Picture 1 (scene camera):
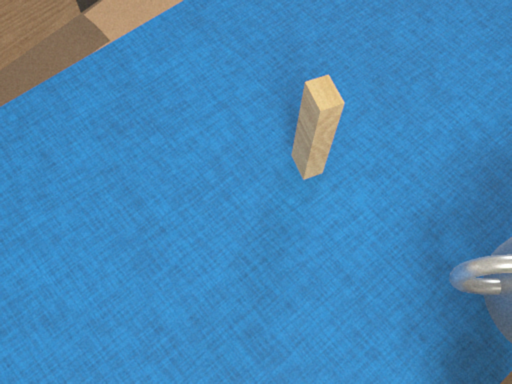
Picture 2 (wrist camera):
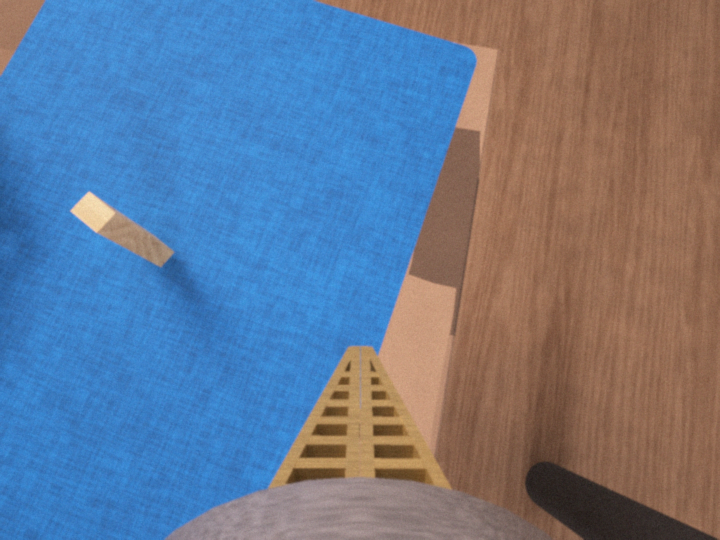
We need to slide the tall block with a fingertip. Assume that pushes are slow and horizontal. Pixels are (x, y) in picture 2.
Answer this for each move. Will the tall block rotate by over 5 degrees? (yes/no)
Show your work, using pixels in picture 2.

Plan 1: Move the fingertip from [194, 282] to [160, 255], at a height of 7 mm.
Center of mass: [129, 234]
The line of the push goes through the center of mass.
That leaves almost no lever to turn it.
Answer: no
